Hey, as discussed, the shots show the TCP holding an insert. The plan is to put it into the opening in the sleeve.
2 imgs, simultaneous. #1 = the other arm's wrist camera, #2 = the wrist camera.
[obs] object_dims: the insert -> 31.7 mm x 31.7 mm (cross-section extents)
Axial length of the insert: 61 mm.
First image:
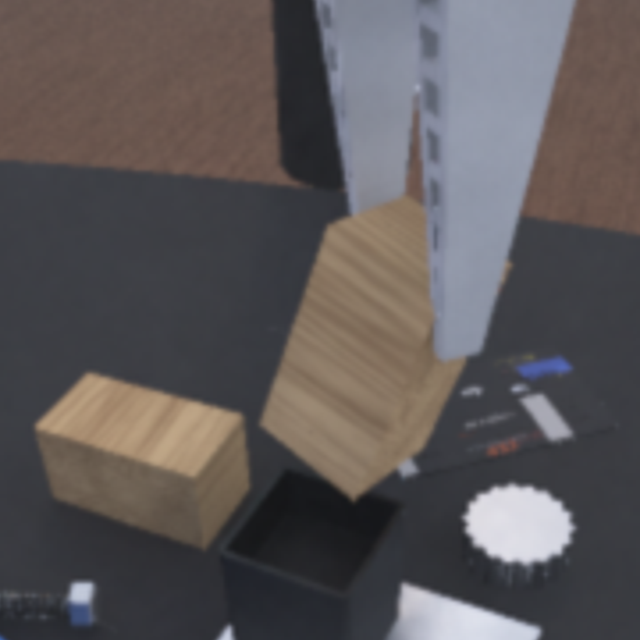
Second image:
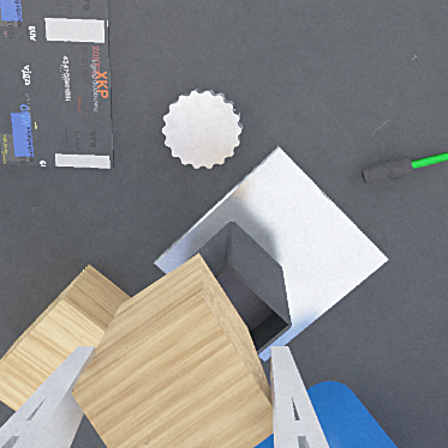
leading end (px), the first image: (343, 436)
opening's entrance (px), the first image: (313, 527)
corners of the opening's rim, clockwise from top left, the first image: (286, 468), (400, 504), (344, 593), (223, 550)
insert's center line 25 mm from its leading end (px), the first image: (373, 364)
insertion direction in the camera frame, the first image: [0.03, 0.77, 0.64]
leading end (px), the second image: (184, 316)
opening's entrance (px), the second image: (227, 323)
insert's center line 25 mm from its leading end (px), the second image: (183, 343)
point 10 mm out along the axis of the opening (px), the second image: (226, 340)
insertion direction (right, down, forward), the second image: [0.00, -0.24, 0.97]
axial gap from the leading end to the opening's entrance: 1.55 cm
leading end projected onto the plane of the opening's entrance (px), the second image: (190, 292)
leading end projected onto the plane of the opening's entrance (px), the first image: (344, 479)
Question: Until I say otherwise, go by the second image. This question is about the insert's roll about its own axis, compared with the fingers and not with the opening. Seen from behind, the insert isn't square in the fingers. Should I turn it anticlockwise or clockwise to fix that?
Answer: clockwise
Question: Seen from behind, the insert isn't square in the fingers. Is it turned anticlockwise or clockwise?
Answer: anticlockwise
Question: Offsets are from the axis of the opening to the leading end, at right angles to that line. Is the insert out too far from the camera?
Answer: No
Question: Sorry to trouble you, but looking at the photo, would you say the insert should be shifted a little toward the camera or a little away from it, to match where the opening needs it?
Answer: away
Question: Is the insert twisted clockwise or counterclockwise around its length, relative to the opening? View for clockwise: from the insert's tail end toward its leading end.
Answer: clockwise
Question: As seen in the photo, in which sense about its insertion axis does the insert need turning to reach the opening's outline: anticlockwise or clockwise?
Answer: anticlockwise
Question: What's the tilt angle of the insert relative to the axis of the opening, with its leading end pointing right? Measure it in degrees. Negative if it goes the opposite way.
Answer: -5
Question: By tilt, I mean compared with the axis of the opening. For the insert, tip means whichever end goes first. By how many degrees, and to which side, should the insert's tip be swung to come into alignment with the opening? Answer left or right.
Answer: 5 degrees, right
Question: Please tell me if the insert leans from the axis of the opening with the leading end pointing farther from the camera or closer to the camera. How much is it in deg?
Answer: 17° farther
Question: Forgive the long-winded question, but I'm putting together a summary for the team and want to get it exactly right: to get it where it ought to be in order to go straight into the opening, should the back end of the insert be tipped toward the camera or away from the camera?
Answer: Away
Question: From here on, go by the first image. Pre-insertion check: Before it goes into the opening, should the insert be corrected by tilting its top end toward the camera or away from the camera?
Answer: Its top end should be tilted 2° away from the camera.
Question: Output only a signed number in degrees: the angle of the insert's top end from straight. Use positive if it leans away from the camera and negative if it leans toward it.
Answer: -2
